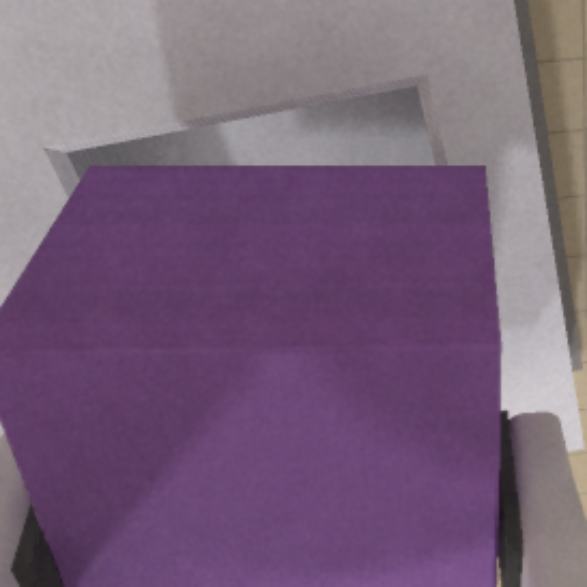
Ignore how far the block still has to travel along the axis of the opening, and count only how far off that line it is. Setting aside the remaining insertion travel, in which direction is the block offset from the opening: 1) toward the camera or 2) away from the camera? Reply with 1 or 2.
1
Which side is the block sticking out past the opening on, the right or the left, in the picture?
right
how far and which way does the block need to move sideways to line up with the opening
3.0 mm left
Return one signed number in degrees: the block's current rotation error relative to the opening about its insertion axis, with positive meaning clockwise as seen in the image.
11
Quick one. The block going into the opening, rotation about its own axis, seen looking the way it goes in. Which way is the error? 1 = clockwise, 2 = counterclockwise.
1
